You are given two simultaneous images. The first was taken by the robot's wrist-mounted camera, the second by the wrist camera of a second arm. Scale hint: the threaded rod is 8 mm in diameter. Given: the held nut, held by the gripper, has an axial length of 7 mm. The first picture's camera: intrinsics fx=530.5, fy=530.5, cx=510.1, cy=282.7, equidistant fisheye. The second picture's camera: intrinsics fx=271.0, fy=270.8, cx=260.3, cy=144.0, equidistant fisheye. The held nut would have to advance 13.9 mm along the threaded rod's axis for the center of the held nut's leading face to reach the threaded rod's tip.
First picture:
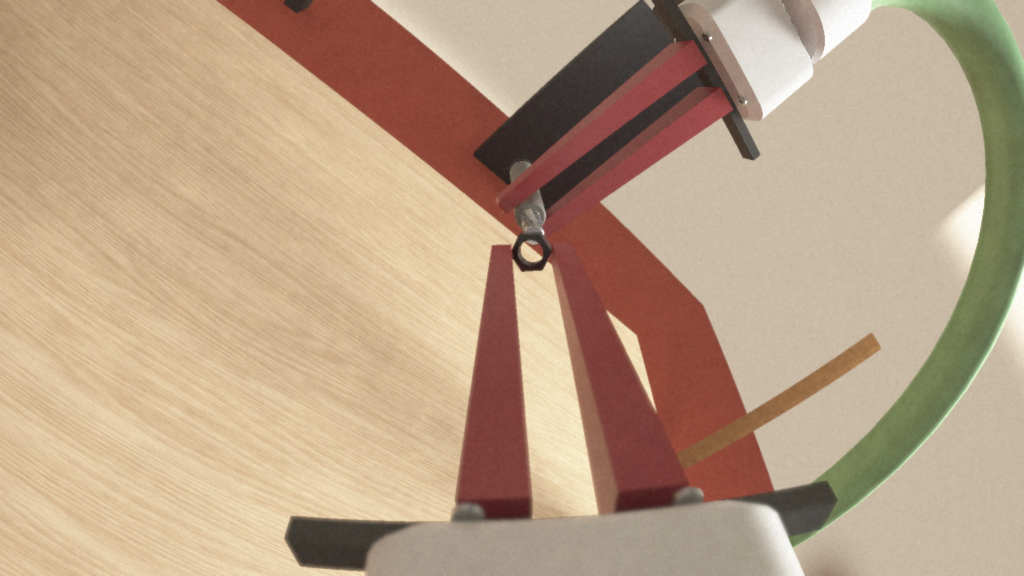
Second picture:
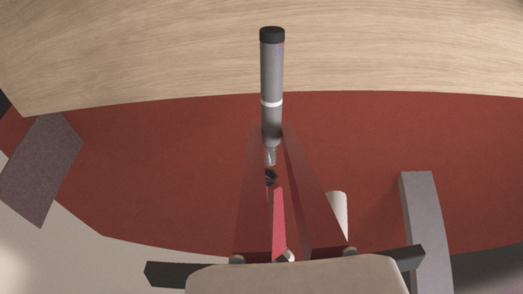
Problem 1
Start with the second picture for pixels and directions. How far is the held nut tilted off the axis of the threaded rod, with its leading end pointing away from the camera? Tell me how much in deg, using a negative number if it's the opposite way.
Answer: 1

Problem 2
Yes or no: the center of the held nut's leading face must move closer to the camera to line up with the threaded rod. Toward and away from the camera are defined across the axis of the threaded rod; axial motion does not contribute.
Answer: yes

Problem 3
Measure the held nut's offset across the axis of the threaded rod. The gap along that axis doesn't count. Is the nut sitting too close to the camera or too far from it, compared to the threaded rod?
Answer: Too far

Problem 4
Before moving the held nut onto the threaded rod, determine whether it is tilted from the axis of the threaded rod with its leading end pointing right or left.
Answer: right
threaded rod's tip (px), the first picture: (533, 235)
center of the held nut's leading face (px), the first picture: (532, 250)
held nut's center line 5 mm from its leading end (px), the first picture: (531, 252)
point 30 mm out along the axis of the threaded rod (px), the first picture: (540, 269)
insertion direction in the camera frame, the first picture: [-0.03, -0.46, 0.89]
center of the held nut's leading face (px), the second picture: (269, 174)
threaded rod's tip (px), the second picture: (270, 162)
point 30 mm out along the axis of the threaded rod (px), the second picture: (270, 188)
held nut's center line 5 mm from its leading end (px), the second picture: (267, 178)
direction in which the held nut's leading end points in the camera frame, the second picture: [0.31, -0.71, -0.63]
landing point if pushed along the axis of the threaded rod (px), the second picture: (269, 161)
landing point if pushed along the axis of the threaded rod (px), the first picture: (530, 235)

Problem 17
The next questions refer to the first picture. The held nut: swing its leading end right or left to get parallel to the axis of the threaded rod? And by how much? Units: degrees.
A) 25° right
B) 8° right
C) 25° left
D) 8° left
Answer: D

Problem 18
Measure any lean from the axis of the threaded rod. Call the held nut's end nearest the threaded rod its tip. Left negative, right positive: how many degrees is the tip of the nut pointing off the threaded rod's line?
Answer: 8°

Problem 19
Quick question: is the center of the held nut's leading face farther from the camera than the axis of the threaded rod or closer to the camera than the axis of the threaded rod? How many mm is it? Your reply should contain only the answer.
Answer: closer, 0.3 mm
